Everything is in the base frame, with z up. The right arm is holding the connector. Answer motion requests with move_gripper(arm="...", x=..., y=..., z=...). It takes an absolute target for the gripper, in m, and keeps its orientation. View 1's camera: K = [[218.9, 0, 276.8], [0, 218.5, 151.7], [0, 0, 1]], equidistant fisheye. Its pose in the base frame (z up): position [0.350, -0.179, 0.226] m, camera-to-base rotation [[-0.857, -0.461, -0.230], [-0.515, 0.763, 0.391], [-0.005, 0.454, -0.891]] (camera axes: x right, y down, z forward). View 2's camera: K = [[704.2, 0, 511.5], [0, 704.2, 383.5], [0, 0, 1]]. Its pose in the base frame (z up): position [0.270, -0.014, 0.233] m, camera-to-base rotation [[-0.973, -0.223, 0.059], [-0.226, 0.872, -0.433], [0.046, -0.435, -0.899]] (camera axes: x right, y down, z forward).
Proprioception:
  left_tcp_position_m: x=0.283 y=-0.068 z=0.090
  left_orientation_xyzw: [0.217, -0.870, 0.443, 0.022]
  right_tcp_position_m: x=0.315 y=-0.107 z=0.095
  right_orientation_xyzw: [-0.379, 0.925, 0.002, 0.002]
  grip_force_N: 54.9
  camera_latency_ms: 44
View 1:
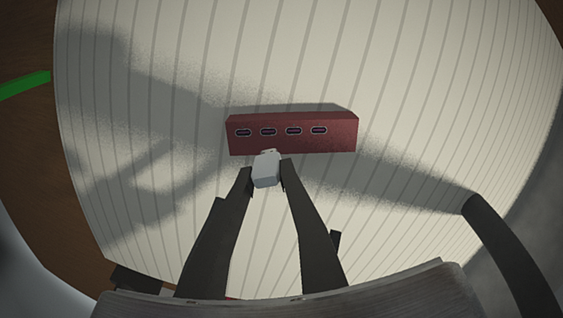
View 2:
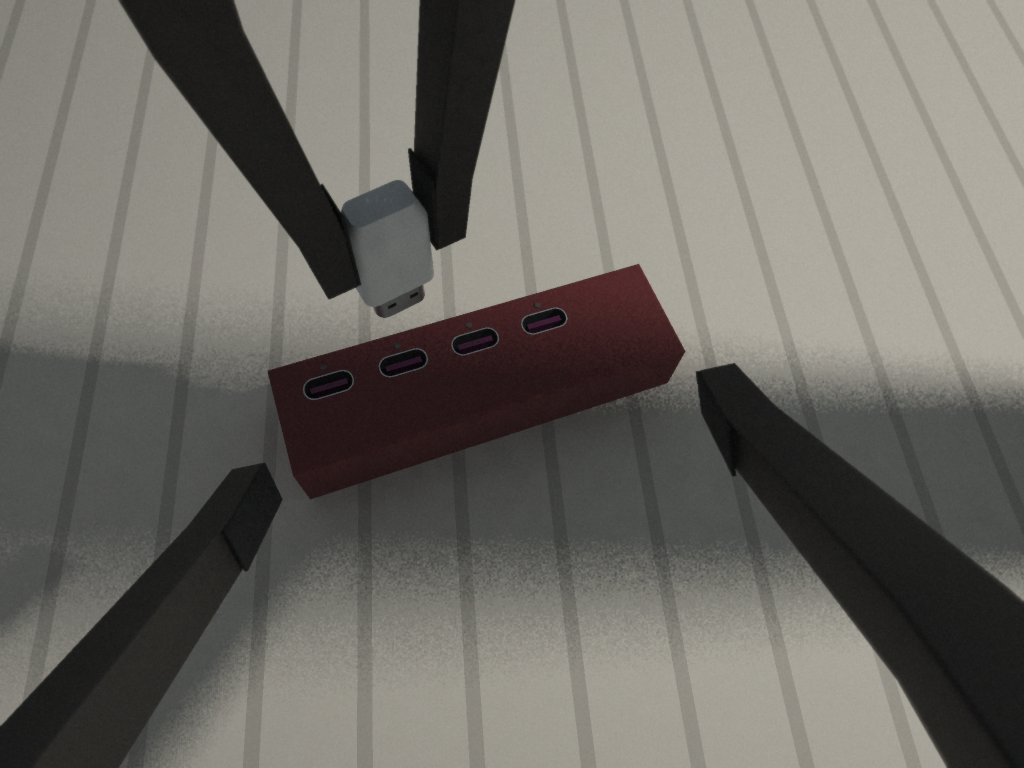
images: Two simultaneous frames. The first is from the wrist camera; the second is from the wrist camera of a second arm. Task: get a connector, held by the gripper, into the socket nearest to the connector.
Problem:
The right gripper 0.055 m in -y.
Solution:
move_gripper(arm="right", x=0.315, y=-0.162, z=0.095)
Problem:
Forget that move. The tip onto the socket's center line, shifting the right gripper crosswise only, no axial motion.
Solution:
move_gripper(arm="right", x=0.318, y=-0.108, z=0.095)
